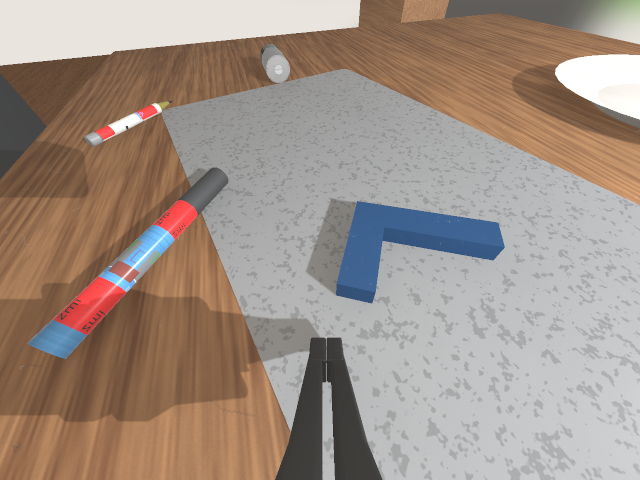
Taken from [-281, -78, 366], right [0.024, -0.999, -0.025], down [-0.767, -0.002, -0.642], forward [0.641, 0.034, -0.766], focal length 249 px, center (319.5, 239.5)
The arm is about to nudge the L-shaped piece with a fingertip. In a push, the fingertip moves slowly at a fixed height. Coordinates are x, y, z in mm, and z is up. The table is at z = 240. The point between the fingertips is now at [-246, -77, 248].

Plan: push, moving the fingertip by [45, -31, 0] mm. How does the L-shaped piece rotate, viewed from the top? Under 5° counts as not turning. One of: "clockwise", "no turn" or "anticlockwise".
no turn

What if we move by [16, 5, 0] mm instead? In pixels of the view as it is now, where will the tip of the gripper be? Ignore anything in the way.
[315, 314]
